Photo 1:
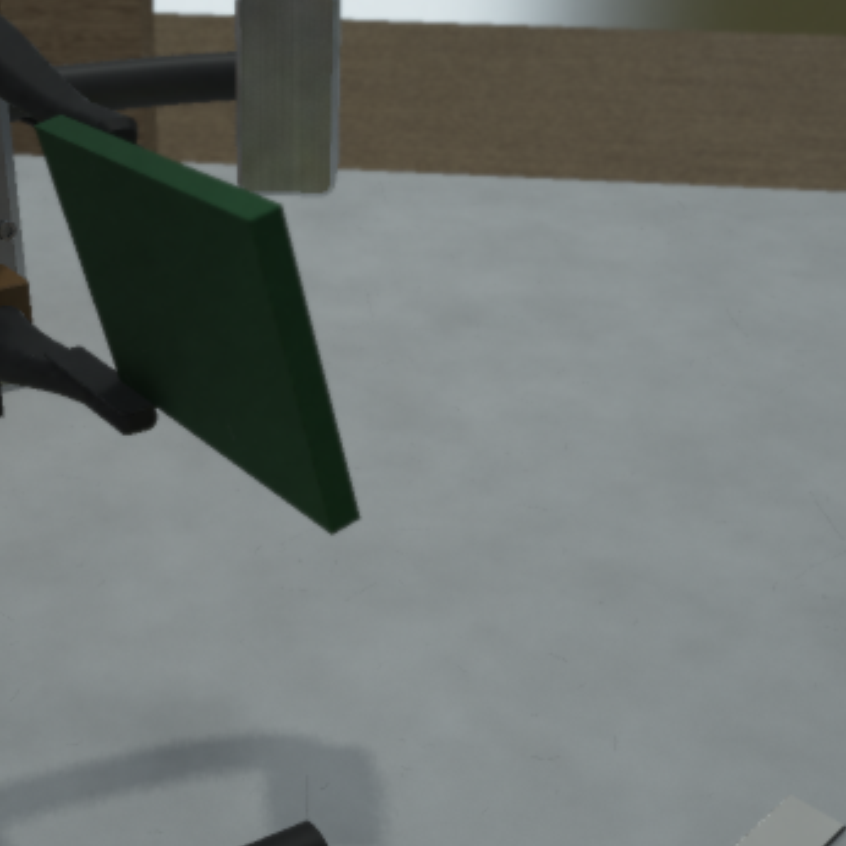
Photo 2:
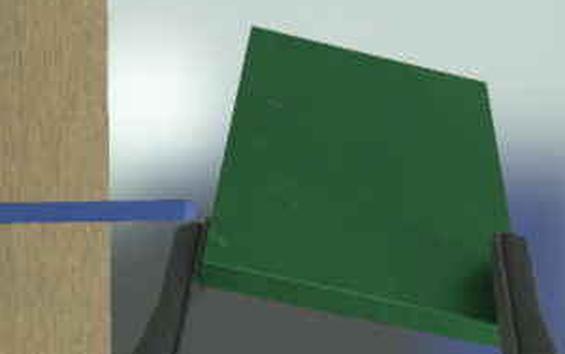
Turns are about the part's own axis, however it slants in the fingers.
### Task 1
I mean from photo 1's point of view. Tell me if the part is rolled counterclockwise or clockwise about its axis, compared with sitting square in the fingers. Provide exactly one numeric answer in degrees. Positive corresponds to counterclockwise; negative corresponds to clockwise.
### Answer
14

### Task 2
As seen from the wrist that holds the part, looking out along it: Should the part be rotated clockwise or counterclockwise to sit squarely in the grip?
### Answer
counterclockwise
